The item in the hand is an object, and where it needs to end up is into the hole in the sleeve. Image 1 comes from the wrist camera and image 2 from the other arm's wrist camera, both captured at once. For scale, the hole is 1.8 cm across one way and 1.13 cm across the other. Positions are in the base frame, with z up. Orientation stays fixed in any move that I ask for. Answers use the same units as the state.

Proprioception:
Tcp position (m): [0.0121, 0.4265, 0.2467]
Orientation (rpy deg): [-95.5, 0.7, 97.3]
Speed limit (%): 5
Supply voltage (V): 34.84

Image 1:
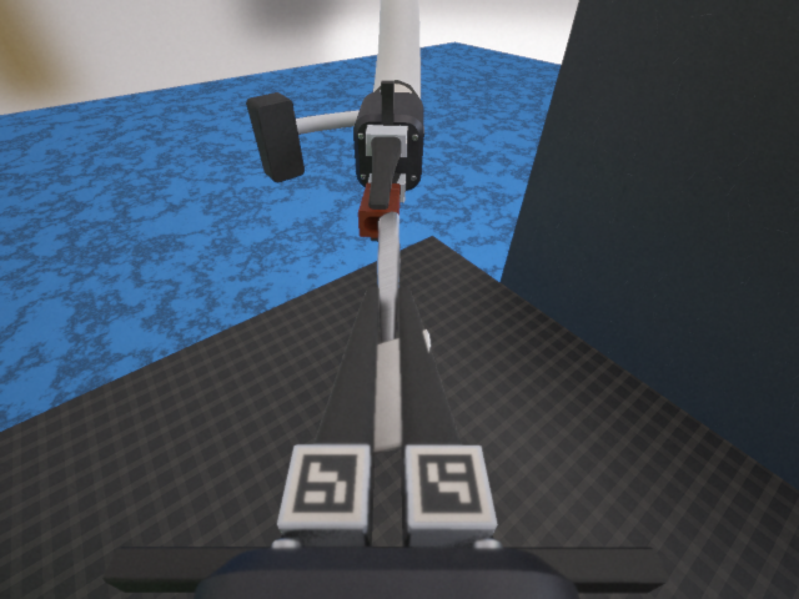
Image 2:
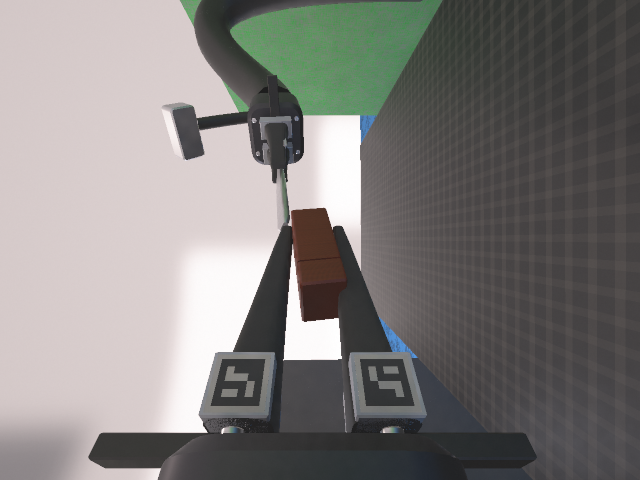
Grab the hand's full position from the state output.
[0.0121, 0.4265, 0.2467]
